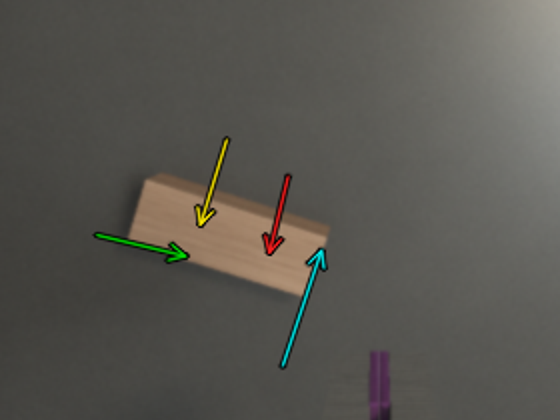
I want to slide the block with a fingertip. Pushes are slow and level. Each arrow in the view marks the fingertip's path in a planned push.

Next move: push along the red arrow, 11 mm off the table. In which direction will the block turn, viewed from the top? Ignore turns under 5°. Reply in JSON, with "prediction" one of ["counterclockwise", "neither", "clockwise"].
{"prediction": "clockwise"}
